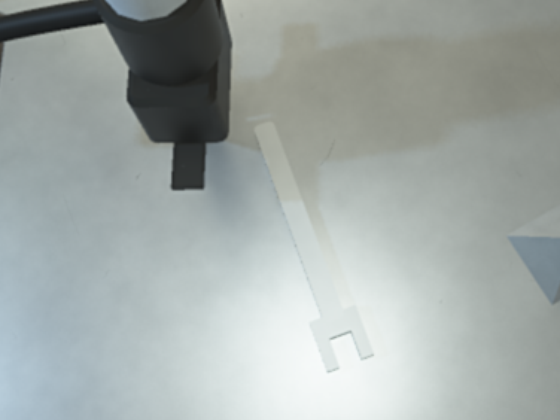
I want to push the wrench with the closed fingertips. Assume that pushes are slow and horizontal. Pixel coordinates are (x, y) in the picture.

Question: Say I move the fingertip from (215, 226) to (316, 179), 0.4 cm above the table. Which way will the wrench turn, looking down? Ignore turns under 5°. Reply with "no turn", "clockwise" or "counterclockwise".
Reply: clockwise
